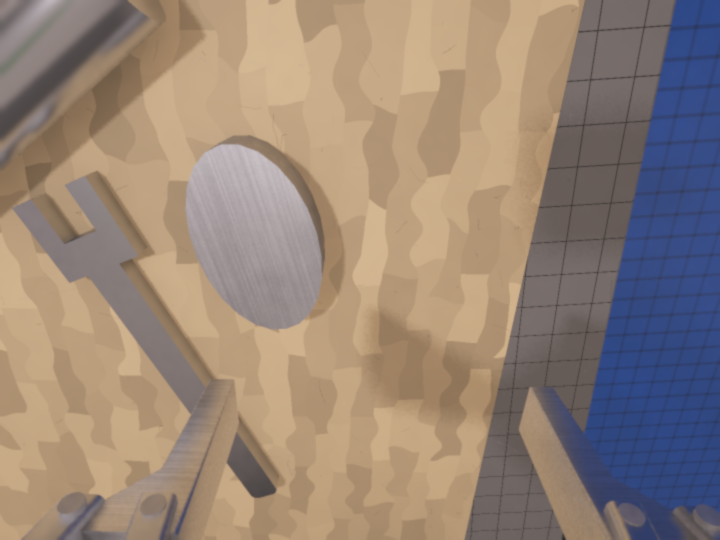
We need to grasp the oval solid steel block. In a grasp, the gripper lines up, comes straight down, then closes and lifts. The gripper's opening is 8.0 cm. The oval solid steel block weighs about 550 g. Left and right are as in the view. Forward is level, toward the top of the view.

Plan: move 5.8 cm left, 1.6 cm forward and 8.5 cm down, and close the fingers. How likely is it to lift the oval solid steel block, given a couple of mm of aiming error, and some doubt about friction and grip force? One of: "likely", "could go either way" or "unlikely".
likely

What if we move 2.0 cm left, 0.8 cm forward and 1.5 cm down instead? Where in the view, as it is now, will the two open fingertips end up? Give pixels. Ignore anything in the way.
[180, 345] and [447, 353]

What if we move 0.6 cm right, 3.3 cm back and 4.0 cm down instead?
[286, 393] and [490, 398]

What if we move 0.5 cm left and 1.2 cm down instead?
[229, 375] and [494, 382]
